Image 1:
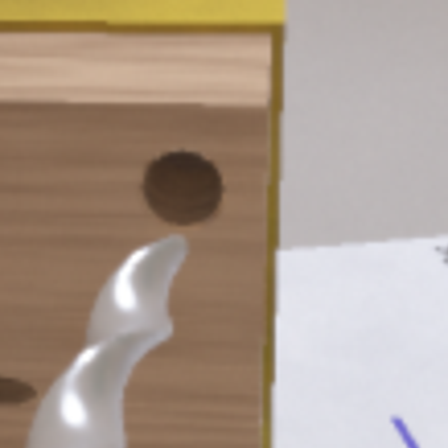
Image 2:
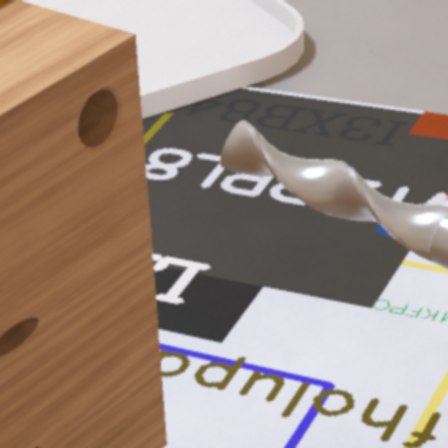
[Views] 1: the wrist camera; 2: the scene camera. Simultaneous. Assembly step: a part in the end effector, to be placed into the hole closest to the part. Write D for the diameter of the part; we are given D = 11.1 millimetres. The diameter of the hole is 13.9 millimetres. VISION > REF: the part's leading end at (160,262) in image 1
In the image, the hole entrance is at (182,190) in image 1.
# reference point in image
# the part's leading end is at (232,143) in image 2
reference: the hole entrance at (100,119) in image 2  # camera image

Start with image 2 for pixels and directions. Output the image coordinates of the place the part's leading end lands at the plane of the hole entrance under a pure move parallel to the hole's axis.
(98,99)
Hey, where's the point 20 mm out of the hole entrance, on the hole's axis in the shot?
(166,142)
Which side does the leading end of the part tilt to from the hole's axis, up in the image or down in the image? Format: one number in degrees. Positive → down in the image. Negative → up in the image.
-4
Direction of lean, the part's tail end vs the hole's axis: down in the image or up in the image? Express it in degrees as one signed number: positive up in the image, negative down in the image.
-4
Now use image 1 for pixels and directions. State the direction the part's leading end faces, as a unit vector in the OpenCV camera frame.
[0.22, -0.45, 0.86]
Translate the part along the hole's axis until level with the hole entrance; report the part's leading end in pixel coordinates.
(181,161)
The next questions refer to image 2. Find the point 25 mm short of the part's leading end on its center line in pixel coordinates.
(320,181)
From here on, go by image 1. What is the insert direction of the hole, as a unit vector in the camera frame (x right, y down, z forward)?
[0.11, -0.46, 0.88]
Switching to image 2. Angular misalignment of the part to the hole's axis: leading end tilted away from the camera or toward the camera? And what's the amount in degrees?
away, 5°
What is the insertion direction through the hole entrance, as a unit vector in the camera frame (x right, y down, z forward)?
[-0.68, -0.37, 0.63]
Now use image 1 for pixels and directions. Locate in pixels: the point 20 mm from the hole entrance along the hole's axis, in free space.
(172,239)
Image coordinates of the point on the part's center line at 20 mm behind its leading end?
(128,328)
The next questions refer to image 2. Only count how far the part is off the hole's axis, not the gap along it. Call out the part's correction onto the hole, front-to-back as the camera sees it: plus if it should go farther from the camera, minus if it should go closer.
+3.3 mm
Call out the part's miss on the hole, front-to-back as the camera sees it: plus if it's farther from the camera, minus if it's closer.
-3.3 mm
